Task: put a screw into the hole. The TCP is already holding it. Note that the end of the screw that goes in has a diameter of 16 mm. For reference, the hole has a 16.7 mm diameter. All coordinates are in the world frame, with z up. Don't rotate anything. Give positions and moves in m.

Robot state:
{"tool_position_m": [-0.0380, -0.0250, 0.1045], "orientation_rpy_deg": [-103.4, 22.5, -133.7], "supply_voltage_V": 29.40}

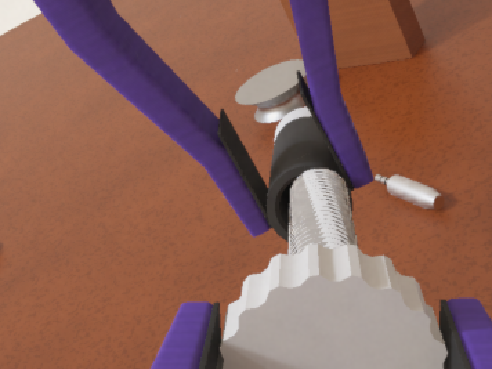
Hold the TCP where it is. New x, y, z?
[-0.0380, -0.0250, 0.1045]
